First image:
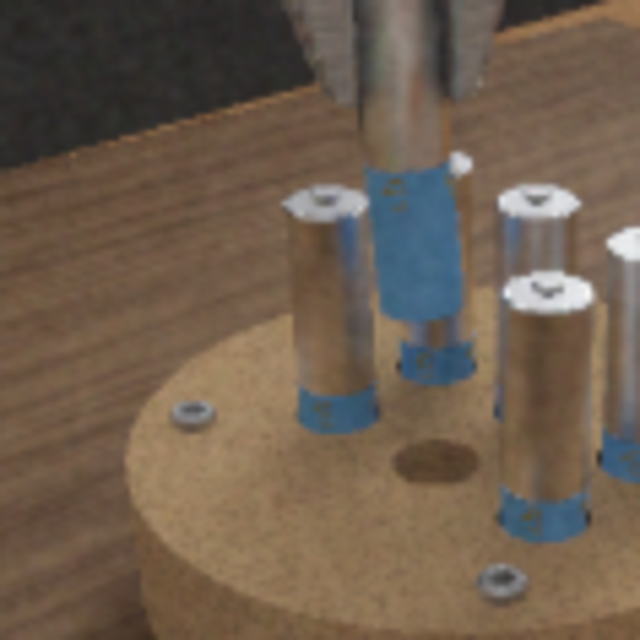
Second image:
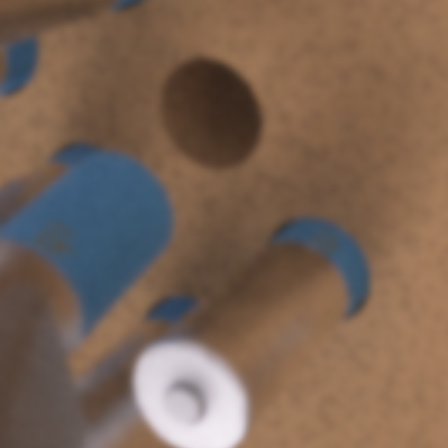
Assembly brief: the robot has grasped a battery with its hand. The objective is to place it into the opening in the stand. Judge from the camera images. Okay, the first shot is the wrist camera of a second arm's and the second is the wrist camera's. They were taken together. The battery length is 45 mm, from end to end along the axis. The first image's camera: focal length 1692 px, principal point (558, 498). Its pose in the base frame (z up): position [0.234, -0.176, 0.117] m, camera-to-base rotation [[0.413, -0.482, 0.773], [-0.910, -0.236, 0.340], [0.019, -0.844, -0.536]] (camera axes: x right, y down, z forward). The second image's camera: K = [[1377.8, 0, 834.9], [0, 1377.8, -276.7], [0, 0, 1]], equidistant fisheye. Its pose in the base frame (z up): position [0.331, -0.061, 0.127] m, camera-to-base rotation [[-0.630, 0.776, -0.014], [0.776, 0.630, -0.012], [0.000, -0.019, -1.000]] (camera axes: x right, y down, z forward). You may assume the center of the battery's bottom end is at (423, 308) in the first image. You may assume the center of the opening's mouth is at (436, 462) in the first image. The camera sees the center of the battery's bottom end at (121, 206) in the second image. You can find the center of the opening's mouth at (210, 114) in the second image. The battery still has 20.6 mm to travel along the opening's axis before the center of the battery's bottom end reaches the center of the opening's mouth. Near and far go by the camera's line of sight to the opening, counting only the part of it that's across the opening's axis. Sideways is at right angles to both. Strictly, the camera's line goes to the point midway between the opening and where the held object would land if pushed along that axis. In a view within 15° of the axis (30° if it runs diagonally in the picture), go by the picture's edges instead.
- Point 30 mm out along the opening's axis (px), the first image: (431, 247)
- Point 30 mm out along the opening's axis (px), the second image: (57, 202)
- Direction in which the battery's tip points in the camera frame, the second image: [-0.05, -0.08, 1.00]
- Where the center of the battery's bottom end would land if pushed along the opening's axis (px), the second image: (218, 144)
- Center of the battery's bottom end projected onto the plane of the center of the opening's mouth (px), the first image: (426, 451)

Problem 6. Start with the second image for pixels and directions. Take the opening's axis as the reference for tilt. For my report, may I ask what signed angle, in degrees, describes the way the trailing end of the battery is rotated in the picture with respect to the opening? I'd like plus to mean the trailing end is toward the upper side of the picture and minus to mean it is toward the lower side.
-6°

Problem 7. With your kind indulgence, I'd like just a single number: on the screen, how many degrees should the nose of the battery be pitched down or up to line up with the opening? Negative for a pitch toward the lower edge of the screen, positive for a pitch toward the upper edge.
-6°

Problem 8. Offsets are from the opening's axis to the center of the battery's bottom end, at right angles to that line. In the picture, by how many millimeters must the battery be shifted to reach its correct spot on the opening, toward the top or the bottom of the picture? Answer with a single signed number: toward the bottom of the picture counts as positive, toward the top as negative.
-3 mm
